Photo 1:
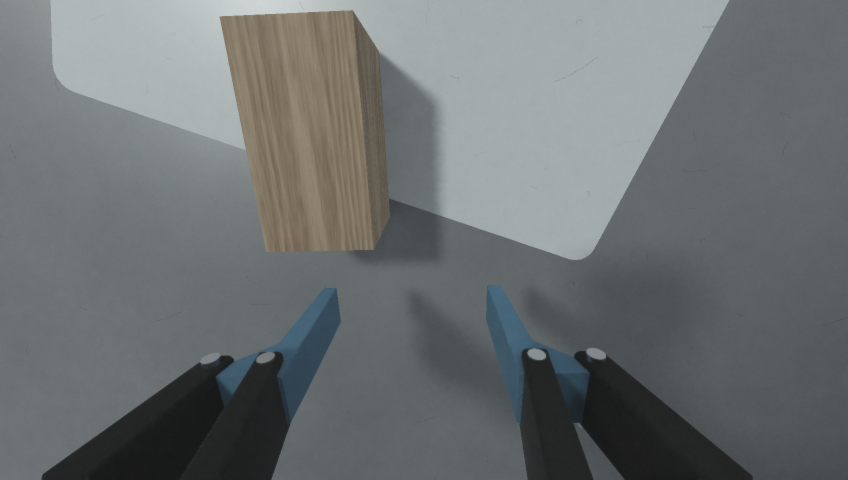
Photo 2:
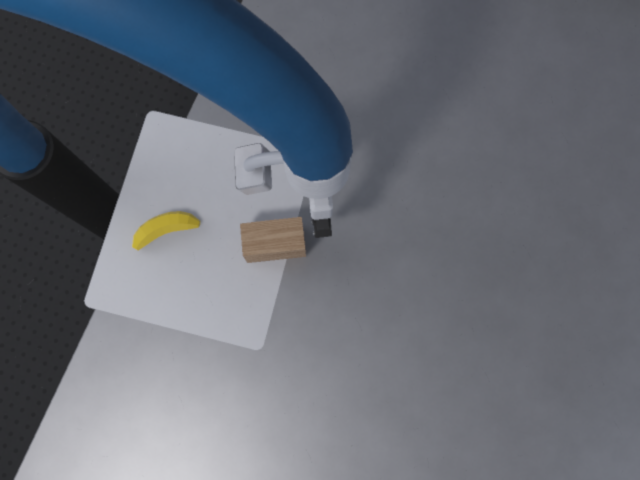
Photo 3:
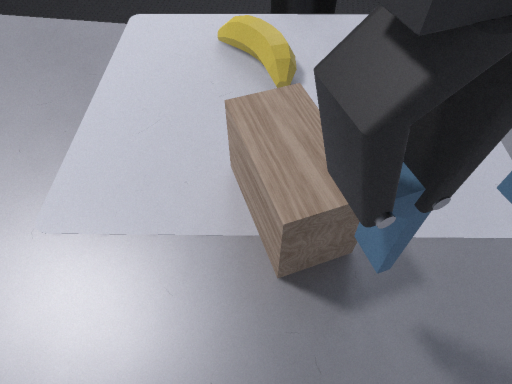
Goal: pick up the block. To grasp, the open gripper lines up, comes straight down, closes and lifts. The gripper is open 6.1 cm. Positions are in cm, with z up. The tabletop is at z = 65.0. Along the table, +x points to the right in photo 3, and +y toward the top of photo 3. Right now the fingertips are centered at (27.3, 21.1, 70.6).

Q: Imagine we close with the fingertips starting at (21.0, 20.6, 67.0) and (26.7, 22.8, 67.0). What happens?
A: It slips out as the fingers close.
